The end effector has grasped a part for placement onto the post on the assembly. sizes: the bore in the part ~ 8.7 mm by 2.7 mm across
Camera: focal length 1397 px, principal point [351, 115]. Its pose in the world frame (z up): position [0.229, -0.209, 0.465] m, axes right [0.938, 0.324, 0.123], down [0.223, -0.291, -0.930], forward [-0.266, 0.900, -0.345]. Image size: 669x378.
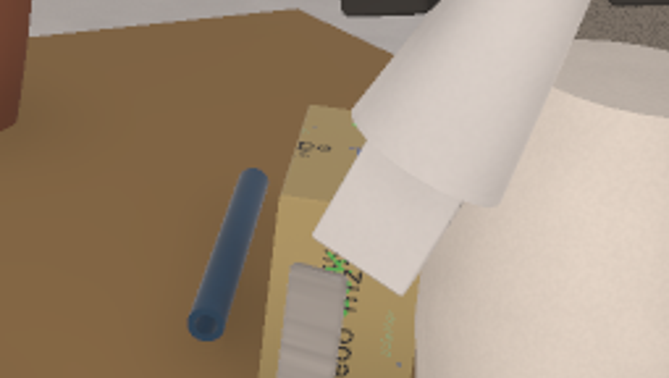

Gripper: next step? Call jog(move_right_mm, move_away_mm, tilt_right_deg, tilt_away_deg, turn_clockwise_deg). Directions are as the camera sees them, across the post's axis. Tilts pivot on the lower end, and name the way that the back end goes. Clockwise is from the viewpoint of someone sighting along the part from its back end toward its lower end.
jog(-5.5, 7.6, -20, 5, 0)
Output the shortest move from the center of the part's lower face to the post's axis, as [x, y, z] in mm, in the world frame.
[-7.4, 5.8, 0.0]
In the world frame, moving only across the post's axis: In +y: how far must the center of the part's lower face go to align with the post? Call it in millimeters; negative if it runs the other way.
6
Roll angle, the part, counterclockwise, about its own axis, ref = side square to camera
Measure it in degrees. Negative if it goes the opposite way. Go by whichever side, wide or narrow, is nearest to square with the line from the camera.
-4
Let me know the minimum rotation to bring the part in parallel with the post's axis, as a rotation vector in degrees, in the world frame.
[1, -21, 0]
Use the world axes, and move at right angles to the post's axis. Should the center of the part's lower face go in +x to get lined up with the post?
no
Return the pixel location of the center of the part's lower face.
[364, 256]
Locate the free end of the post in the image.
[319, 269]
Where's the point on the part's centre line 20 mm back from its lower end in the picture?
[441, 129]
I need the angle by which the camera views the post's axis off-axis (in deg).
63
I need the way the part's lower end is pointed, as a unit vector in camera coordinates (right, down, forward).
[-0.45, 0.79, 0.40]
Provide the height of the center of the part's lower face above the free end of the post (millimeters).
6
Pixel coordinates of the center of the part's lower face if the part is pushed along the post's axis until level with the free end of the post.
[358, 302]
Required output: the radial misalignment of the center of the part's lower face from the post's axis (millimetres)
9
